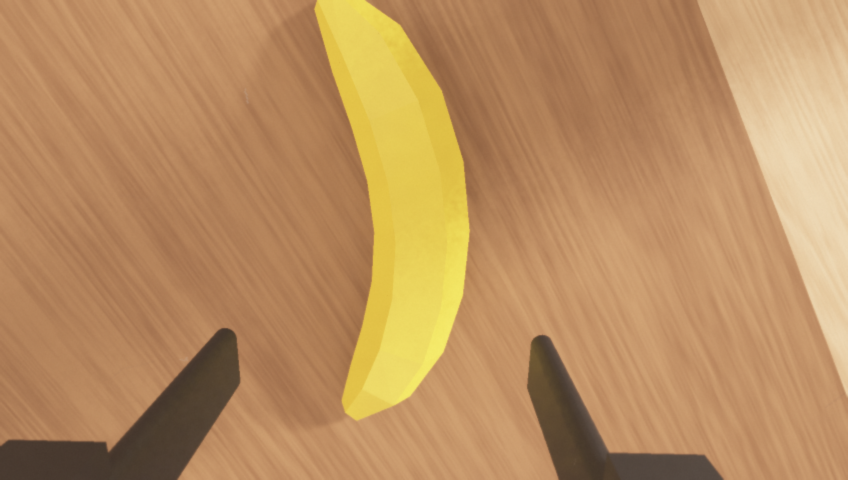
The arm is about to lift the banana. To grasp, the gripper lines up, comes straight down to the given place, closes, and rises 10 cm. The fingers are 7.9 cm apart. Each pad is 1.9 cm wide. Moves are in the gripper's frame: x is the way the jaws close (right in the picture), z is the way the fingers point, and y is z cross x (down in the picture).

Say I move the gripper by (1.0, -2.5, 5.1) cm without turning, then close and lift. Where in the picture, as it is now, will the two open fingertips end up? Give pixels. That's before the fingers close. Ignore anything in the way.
(312, 224) and (532, 229)

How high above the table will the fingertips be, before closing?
1.0 cm

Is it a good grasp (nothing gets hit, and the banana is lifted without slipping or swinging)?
Yes.

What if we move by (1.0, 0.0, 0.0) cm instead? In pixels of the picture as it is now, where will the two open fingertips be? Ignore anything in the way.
(277, 358) and (566, 365)

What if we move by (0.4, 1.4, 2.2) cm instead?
(281, 362) and (525, 367)

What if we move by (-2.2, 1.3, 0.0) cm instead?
(165, 398) and (446, 405)

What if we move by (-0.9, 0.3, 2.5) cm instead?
(238, 327) and (484, 332)

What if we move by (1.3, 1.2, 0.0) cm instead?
(289, 399) and (571, 405)

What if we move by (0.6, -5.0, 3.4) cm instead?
(284, 160) and (537, 166)

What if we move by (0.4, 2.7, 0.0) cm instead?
(259, 442) and (533, 448)
